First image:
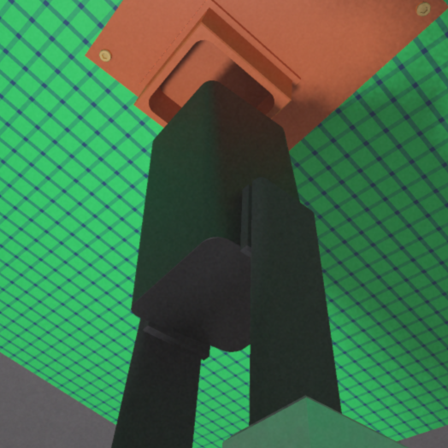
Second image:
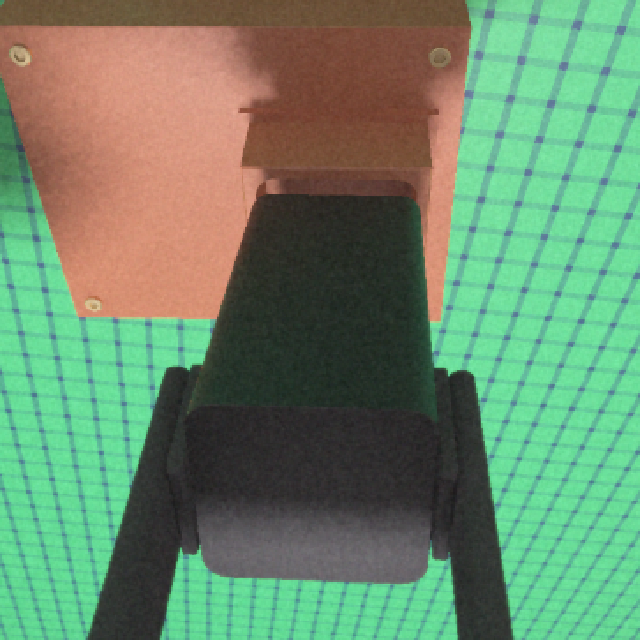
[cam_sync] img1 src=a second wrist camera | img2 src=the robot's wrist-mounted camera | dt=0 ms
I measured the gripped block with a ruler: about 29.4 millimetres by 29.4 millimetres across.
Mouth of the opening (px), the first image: (210, 103)
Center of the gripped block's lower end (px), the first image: (218, 138)
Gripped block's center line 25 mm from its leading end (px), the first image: (220, 196)
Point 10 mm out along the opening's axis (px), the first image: (205, 117)
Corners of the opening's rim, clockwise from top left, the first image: (202, 34), (280, 101), (217, 162), (143, 104)
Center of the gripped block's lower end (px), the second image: (336, 269)
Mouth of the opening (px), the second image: (336, 243)
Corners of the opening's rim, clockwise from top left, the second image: (254, 178), (418, 179), (410, 300), (265, 298)
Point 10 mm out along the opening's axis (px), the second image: (335, 276)
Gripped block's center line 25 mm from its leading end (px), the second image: (328, 349)
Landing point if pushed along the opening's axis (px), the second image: (338, 218)
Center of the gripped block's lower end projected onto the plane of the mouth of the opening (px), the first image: (224, 116)
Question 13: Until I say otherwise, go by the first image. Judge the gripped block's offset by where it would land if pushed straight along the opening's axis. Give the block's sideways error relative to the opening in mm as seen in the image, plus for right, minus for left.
+5 mm
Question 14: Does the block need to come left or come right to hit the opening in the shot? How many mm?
Left, 5 mm
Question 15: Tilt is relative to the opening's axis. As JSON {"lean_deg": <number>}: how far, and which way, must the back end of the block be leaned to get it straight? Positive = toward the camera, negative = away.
{"lean_deg": 3}
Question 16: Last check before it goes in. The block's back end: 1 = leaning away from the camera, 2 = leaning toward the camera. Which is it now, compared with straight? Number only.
1
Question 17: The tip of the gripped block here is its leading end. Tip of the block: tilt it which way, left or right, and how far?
11° to the right
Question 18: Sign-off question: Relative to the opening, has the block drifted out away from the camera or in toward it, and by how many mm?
Out away from the camera, 3 mm
